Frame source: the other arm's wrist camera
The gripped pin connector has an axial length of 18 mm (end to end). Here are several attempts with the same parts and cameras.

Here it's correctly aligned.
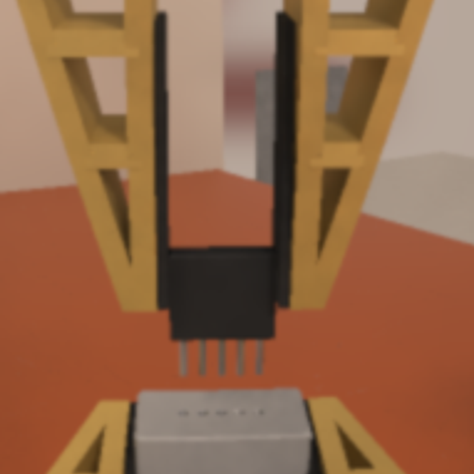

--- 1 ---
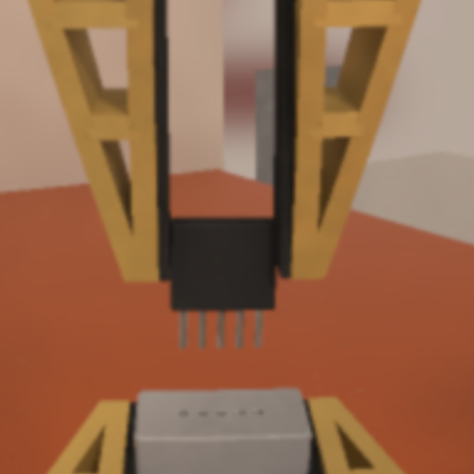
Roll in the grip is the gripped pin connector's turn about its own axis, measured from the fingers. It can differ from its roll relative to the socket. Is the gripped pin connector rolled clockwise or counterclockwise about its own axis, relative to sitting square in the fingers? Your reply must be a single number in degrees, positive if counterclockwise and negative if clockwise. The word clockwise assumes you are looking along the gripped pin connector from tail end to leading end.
3.3

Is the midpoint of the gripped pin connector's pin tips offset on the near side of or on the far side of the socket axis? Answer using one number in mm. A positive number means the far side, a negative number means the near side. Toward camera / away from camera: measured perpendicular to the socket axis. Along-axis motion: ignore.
2

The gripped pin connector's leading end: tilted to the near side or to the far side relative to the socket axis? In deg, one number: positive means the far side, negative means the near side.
-2.4

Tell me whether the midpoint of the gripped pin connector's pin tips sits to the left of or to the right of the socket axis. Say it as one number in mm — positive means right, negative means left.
0

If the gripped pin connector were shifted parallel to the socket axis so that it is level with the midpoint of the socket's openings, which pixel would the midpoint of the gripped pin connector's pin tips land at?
(220, 404)

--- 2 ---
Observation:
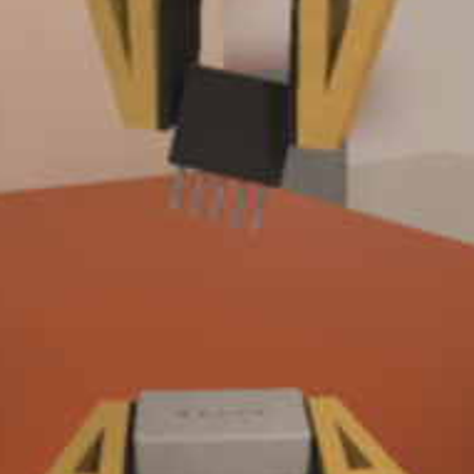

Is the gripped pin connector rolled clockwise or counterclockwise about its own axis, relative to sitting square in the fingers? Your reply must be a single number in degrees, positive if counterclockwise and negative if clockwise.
14.4

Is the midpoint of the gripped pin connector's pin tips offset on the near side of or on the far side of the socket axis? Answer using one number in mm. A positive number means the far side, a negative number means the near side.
-4

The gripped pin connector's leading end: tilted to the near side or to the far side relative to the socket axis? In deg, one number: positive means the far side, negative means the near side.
-5.1

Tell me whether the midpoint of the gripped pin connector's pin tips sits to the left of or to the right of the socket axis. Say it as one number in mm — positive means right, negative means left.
-1

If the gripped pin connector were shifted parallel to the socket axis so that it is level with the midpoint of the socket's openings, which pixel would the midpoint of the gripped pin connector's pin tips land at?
(213, 426)

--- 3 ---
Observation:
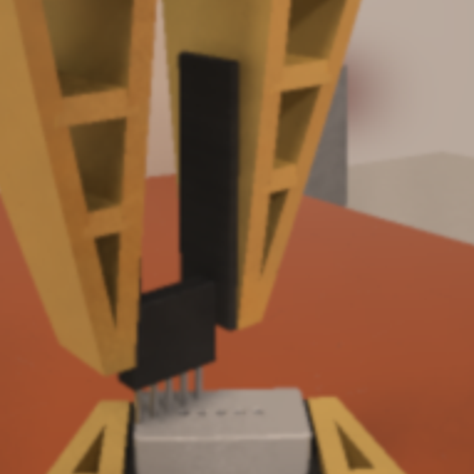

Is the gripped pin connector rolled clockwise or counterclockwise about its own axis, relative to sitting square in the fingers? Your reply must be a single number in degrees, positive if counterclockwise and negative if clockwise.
0.0

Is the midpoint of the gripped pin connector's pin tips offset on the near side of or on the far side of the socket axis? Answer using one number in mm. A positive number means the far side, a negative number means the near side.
0

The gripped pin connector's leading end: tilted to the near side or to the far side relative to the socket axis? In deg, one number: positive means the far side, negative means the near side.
0.0

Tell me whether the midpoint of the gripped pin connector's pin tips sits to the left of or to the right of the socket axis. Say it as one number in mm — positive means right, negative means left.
-7

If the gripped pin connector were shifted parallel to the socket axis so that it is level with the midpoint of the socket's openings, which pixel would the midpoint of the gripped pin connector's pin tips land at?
(169, 413)

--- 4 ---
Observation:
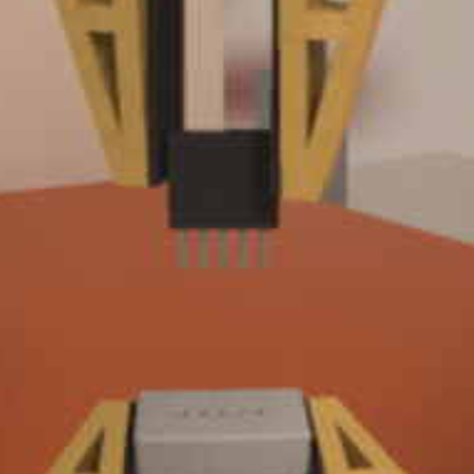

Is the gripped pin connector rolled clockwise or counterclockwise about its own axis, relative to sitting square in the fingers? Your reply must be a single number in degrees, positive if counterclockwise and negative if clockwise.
17.6

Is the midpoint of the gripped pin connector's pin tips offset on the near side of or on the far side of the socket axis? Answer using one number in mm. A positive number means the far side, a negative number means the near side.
0

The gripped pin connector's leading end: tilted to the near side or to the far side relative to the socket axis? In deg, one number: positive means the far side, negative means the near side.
0.0

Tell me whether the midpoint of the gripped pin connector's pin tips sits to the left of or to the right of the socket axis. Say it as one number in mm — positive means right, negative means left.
0

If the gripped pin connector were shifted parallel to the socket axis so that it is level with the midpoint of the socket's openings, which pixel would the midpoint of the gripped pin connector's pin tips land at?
(221, 412)

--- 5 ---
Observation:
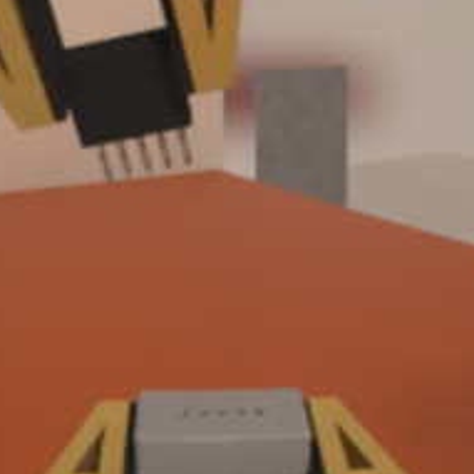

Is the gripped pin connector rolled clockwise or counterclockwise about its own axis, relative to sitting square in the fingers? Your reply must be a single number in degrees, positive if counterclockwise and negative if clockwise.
0.0

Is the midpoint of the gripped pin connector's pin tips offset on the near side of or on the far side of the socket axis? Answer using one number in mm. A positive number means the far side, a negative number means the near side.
0

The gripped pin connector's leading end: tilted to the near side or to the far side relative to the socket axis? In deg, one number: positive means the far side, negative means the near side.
17.4

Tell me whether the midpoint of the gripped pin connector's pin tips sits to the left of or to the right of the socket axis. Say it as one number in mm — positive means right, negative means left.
-9

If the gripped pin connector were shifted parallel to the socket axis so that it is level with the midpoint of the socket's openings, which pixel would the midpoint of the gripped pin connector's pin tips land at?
(154, 410)

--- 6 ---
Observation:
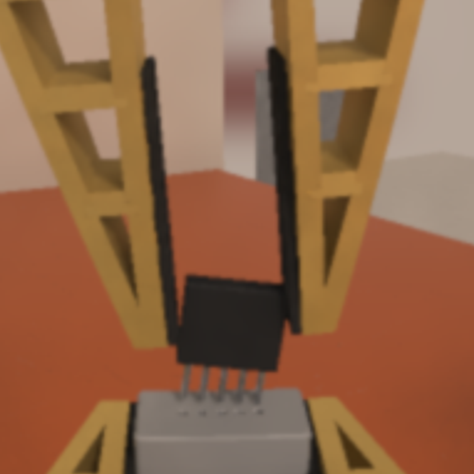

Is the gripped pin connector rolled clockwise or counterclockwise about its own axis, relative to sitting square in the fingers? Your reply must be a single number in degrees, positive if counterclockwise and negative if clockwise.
-0.8

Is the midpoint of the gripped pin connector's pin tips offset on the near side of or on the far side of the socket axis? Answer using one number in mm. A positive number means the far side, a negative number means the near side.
2

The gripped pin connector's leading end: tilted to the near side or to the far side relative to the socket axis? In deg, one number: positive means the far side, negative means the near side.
0.4

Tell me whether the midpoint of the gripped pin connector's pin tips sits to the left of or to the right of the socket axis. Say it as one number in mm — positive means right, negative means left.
0

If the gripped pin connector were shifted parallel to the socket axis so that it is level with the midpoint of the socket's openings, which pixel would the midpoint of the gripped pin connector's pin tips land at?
(220, 405)

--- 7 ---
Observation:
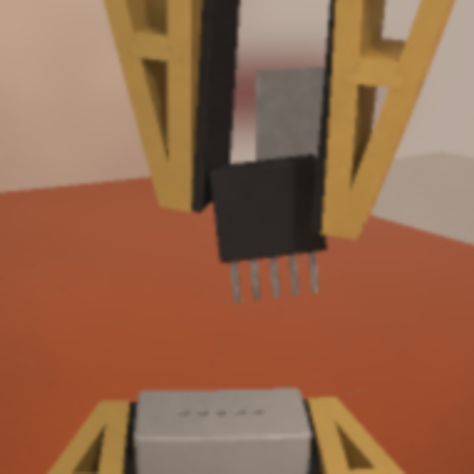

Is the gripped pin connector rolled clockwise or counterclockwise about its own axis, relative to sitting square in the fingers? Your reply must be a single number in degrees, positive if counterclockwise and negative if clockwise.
21.6

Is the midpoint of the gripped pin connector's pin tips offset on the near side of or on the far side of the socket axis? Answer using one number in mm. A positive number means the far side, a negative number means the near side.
0

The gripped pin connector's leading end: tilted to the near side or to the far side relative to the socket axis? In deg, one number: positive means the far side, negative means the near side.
-3.7

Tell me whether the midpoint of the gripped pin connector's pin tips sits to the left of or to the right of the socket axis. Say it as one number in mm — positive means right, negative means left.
7

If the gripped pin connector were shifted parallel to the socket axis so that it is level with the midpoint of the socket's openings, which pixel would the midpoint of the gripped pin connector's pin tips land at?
(272, 411)
